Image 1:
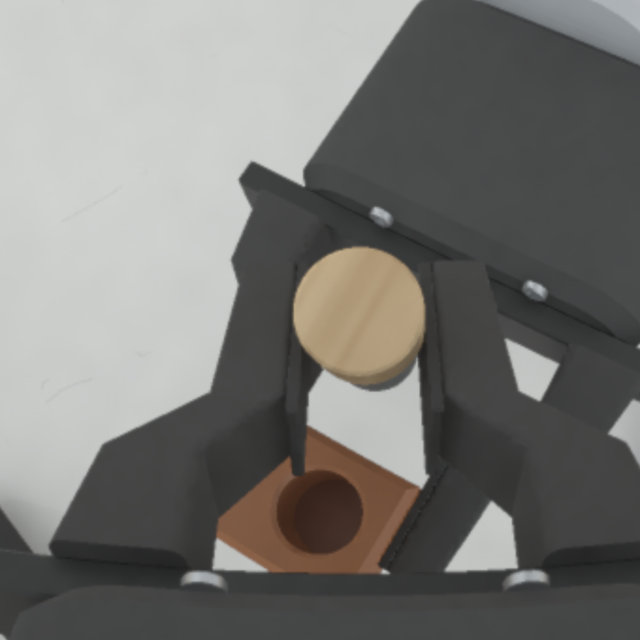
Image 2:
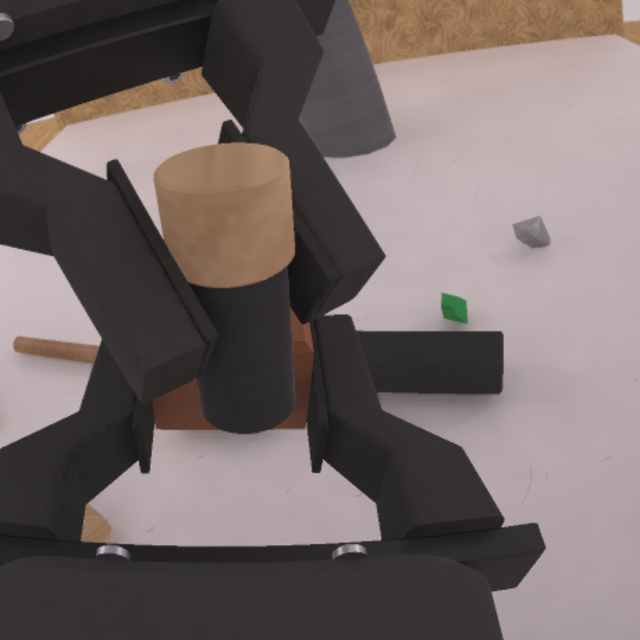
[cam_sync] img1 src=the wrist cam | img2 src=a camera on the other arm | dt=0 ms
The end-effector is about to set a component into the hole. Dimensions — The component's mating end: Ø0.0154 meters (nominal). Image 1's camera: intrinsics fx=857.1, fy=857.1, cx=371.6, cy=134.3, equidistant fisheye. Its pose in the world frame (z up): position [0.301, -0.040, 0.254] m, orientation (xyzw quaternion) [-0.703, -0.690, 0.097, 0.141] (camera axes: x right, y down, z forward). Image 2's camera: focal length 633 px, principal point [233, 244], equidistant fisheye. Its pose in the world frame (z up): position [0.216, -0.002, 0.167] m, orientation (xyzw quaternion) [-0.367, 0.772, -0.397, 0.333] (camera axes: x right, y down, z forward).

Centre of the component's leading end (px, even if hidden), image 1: [376, 350]
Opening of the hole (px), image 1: [318, 511]
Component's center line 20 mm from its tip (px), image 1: [368, 334]
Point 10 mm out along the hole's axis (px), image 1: [308, 507]
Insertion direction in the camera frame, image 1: [0.10, 0.49, 0.87]
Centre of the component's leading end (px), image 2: [248, 407]
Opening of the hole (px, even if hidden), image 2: [217, 305]
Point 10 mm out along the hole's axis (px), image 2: [216, 264]
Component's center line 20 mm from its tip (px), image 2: [237, 305]
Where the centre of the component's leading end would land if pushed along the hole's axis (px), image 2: [248, 417]
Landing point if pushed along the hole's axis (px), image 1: [377, 353]
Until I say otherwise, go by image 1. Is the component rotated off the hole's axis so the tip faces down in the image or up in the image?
Up
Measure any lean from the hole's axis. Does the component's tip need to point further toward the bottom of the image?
Yes
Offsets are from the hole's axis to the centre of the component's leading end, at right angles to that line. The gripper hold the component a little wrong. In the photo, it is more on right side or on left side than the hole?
Right side
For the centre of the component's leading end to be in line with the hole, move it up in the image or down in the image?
Down
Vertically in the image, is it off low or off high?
High
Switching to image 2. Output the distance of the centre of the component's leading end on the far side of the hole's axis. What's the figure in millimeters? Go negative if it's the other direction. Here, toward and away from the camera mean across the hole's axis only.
-30.6
